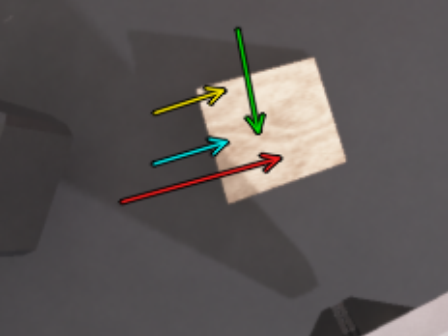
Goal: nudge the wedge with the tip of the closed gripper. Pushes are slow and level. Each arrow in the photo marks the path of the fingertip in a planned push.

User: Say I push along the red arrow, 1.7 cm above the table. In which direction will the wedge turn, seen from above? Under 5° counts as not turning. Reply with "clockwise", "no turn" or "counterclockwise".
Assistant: counterclockwise
